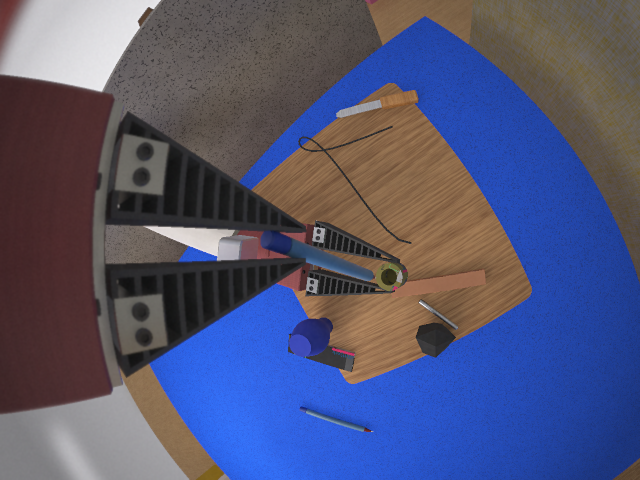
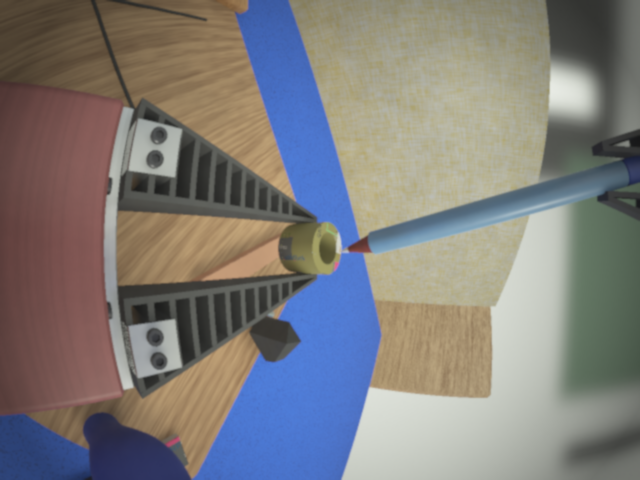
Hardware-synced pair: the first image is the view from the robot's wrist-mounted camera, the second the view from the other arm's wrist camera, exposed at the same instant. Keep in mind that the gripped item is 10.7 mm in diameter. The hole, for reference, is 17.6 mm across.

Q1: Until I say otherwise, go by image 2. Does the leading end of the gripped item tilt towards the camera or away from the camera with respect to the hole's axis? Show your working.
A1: If it were straight, the gripped item would be seen about 60° from end-on
It's seen about 58° from end-on
Its back end leans 60 - 58 = 2° towards the camera, so its leading end points away from the camera
Final answer: Away
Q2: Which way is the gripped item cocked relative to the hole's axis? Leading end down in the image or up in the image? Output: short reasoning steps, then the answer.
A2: Leading end at (341,251)
50 mm back along its center line: (442,224)
If it were straight, that would be at (446,252)
The difference has a component of 28.3 px up in the image
At about 2.46 px/mm, that's 28.3 / 2.46 = 11.5 mm
Its back end leans asin(11.5 / 50) = 13° that way, so its leading end points down in the image
Final answer: Down
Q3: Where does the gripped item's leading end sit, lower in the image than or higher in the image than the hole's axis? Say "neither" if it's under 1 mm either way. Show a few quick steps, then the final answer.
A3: Leading end at (341,251), hole at (328,248)
Gap along the axis ≈ 14.1 mm
Pushed straight in, it lands at (318,251)
Its miss has a component of 2.7 px down in the image
Scale that way ≈ 1.88 px/mm
Offset = 2.7 / 1.88 = 1.4 mm
Final answer: Lower
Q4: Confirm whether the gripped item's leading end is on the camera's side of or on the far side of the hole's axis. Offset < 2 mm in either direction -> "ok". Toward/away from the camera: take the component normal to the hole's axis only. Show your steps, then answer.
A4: Image 2: leading end at (341,251), hole at (328,248)
Image 1: leading end at (375,277), hole at (388,277)
Let g be the gap along the axis, d the offset away from image 2's camera, and s the offset downward in image 2
s ≈ 1.4 mm
In image 2 it looks 6.7 mm out along the axis: 0.84 g + 0.54 d = 6.7
In image 1 it looks 13.2 mm out along the axis: 0.33 g - 0.82 d + 0.47 s = 13.2
Solving: g = 14.1 mm, d = -9.6 mm
Final answer: Camera's side
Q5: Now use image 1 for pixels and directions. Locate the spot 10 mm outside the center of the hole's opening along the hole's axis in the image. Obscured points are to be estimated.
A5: (385,278)
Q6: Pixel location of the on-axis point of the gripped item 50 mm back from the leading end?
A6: (353,270)
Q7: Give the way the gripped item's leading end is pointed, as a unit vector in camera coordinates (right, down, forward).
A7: [0.54, 0.23, 0.81]
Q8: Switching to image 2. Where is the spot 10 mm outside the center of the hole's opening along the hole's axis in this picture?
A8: (344,248)
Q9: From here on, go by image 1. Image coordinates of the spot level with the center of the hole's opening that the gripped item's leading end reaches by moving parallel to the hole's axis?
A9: (380,276)
